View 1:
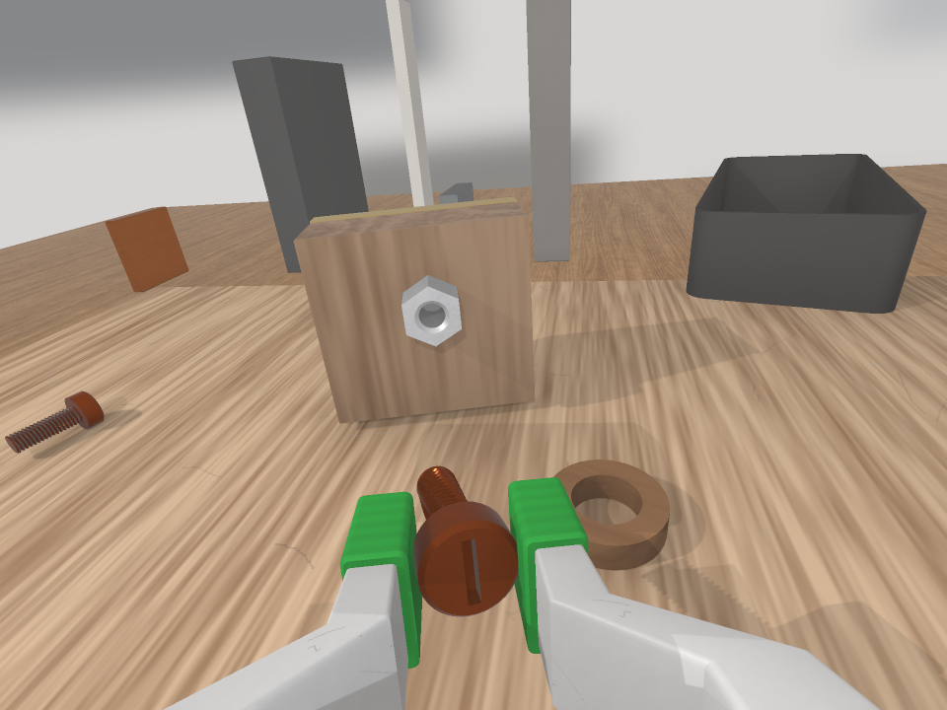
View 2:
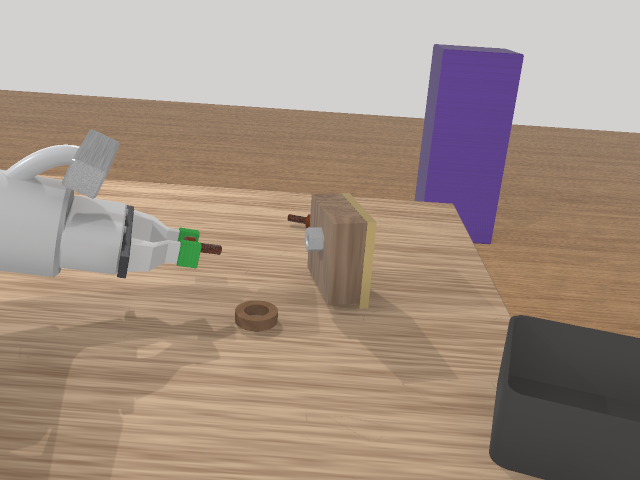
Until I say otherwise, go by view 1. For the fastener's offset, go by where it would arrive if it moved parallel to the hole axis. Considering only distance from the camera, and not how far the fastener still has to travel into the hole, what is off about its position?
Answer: It is too far from the camera
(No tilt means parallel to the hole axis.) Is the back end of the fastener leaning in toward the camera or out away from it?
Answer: toward
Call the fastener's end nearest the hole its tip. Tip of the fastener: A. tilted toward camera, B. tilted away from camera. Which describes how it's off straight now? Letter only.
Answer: B
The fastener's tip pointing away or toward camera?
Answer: away
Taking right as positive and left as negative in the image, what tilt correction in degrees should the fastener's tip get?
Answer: 9°
